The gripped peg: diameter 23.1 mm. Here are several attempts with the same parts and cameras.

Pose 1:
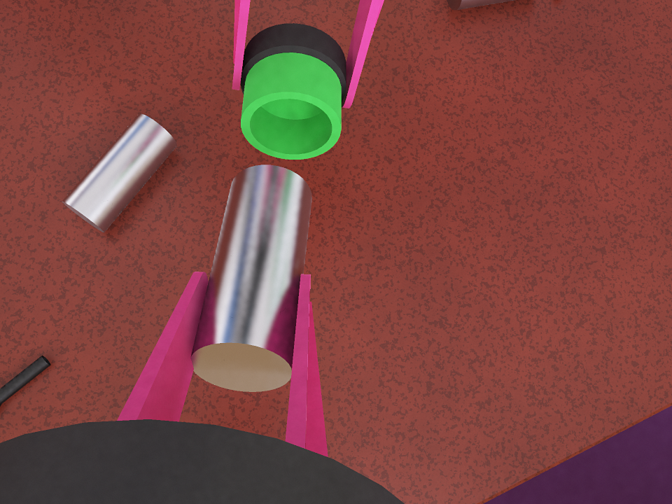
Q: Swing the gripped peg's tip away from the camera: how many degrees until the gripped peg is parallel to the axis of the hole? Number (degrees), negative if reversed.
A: -8.6
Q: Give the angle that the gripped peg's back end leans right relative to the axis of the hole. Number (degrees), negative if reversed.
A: -3.9
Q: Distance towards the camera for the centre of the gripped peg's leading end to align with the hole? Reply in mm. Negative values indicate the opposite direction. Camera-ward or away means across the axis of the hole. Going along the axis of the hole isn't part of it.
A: 3.5
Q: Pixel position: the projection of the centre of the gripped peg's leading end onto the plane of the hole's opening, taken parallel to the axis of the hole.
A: [275, 134]
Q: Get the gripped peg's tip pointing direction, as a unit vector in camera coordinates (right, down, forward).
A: [0.06, -0.78, 0.63]

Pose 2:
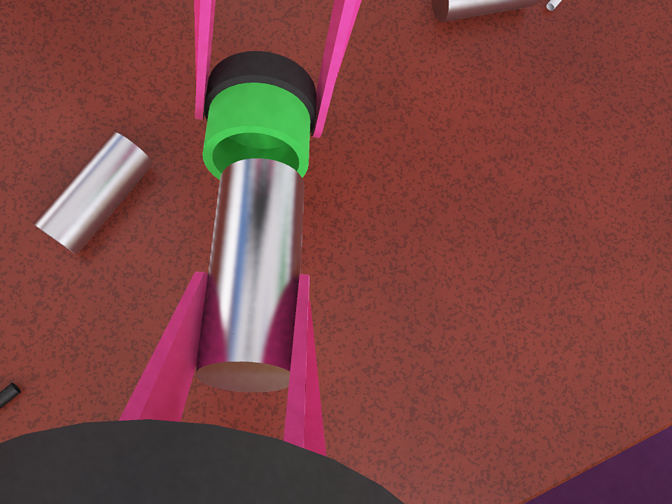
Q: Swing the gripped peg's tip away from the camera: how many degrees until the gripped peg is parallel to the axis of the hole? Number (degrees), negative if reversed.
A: 0.2
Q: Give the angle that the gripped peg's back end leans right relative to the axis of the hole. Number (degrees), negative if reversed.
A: 0.0
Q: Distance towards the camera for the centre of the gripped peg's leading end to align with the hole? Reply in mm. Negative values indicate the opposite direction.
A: -0.5
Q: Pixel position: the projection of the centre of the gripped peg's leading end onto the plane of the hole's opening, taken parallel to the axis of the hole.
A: [264, 160]
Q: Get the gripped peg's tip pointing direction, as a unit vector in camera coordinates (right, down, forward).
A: [0.01, -0.87, 0.49]
